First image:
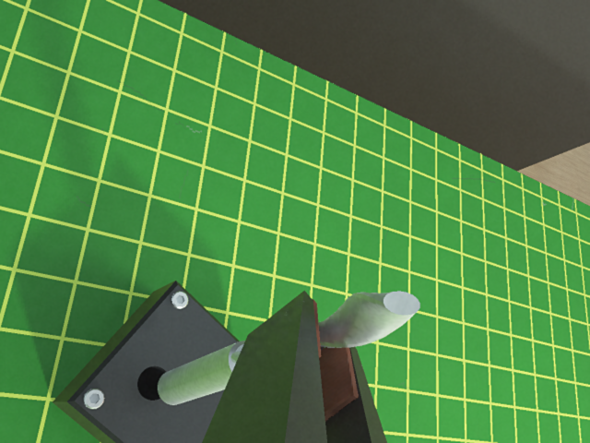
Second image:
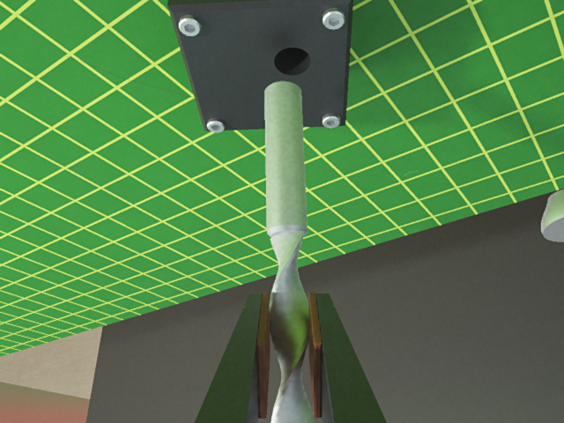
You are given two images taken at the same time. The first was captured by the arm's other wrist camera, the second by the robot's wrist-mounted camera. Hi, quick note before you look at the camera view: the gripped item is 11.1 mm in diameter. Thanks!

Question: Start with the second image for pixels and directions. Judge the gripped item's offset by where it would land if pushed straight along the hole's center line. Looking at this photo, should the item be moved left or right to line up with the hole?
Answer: It should be moved right.
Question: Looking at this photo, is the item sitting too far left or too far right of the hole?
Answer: It's sitting too far left.
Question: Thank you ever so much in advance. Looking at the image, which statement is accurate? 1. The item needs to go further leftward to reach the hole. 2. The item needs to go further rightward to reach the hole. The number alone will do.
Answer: 2
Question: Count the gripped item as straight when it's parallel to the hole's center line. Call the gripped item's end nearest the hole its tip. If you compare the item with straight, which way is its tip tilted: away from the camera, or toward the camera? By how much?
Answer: Toward the camera, 9.2 degrees
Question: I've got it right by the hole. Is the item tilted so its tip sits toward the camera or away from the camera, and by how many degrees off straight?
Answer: Tip toward the camera, 9.2°
